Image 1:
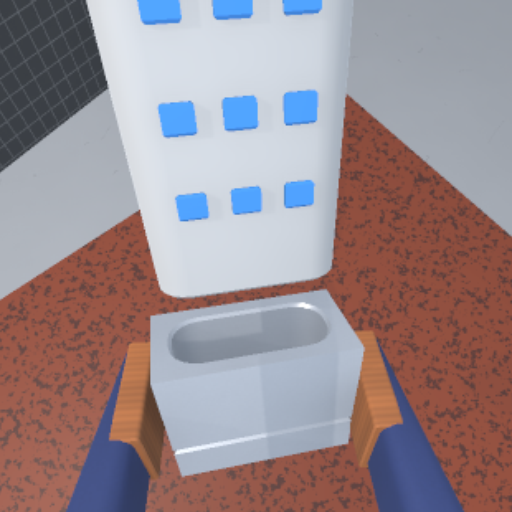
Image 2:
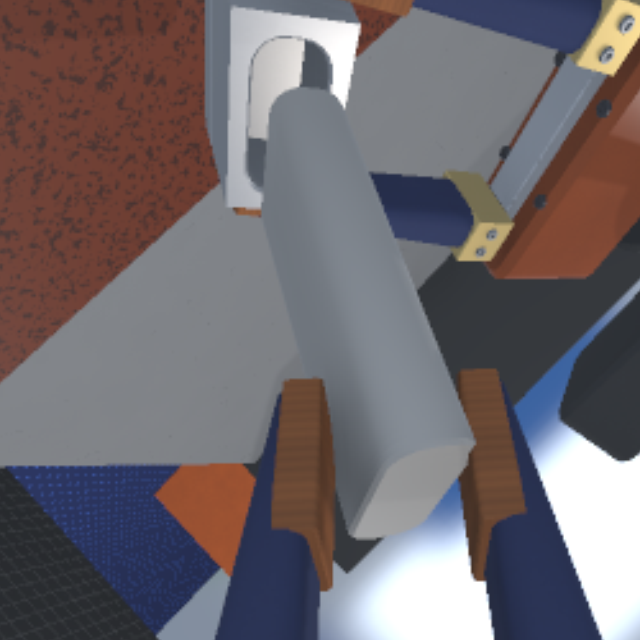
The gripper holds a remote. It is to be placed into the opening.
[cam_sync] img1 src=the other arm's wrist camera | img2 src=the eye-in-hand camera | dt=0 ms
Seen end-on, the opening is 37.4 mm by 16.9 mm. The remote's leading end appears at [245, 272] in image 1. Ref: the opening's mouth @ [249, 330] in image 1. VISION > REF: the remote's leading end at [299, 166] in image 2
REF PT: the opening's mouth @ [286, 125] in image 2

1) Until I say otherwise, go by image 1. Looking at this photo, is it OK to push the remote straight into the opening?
Yes. It's lined up and straight, so guide it straight in.

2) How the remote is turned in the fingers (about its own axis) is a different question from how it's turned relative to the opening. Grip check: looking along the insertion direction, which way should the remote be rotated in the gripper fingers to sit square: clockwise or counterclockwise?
Counterclockwise

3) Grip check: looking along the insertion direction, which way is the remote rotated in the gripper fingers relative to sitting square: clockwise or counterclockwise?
Clockwise
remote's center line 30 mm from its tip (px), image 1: [231, 97]
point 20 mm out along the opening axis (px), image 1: [242, 249]
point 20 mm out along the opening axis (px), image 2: [306, 183]
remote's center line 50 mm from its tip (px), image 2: [357, 343]
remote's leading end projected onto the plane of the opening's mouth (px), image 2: [285, 124]
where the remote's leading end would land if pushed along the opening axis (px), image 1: [250, 329]
